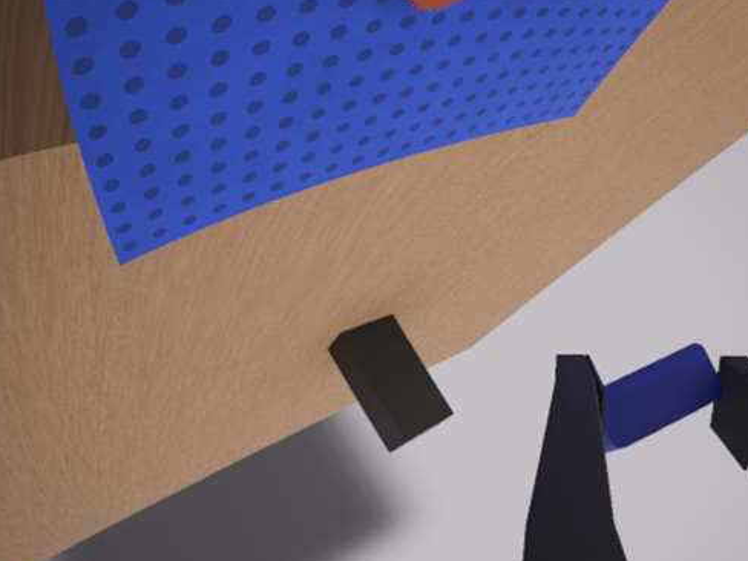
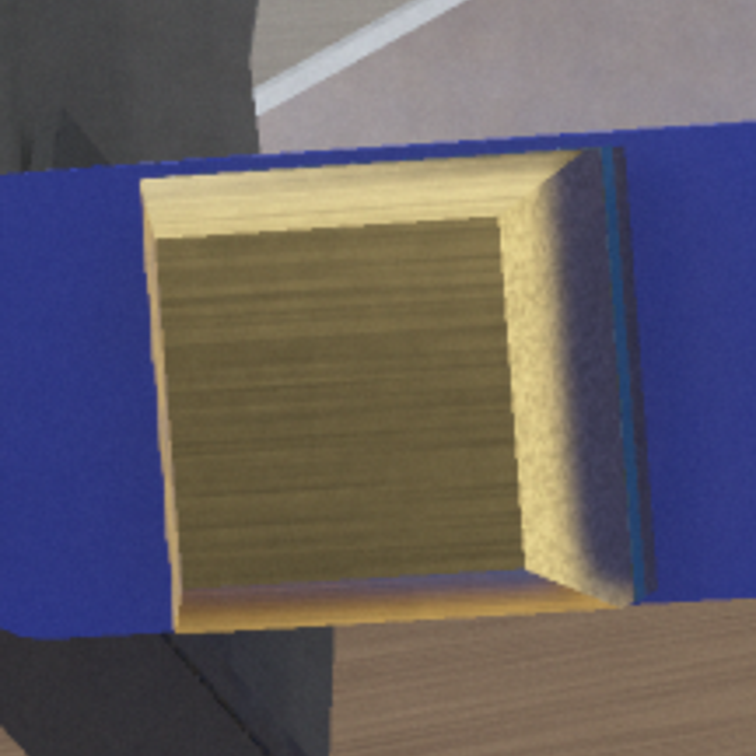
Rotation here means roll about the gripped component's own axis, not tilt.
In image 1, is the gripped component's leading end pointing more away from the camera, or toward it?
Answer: Away
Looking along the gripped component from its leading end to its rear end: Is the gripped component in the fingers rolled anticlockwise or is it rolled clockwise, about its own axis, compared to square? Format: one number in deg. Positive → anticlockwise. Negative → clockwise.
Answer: -25
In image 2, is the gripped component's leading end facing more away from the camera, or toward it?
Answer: Toward
